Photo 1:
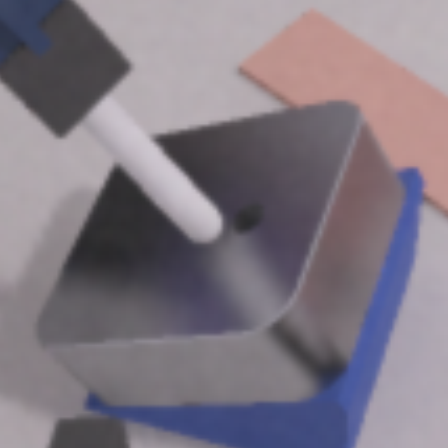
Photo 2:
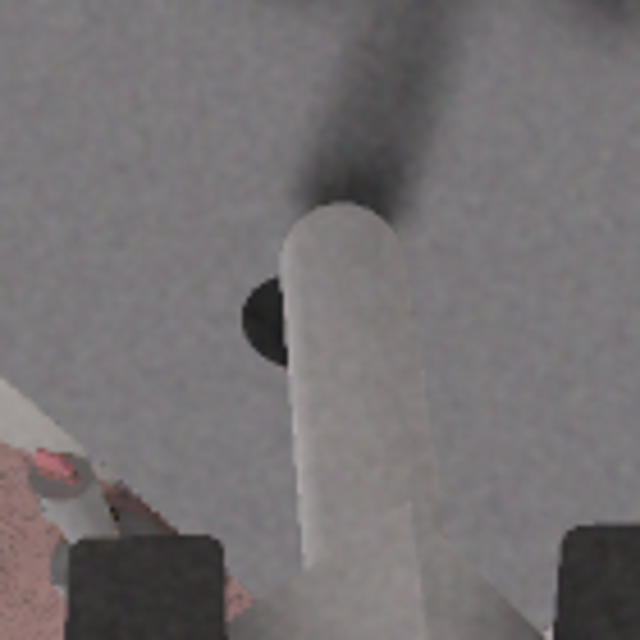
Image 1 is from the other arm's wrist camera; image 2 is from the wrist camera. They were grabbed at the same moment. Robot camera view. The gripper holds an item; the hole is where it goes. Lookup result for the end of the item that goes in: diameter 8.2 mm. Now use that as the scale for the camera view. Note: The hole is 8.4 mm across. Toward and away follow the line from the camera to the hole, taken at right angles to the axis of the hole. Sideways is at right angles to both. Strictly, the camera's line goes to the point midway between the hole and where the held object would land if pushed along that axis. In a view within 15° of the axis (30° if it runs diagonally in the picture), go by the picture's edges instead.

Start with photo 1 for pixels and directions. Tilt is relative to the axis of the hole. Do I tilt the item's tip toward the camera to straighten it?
No.

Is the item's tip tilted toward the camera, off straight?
Yes.

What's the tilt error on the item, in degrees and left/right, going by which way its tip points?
5° right

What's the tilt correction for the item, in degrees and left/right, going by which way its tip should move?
5° left

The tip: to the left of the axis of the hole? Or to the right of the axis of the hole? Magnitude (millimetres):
left, 8 mm

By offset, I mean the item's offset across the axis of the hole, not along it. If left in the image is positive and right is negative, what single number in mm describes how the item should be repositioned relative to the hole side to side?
-8 mm
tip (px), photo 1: (214, 235)
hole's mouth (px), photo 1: (247, 218)
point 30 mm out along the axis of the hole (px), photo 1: (171, 115)
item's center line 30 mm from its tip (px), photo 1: (120, 137)
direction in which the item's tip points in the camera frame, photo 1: [0.58, 0.54, 0.62]
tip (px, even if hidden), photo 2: (338, 234)
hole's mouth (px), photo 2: (301, 322)
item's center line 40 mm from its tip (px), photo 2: (381, 607)
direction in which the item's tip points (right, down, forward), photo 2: [0.03, -0.65, 0.76]
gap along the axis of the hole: 0 mm
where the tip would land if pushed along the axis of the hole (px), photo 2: (338, 232)
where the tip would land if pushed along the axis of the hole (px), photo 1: (215, 236)

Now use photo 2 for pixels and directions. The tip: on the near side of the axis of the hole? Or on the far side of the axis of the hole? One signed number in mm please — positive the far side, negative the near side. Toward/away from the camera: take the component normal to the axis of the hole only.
-8
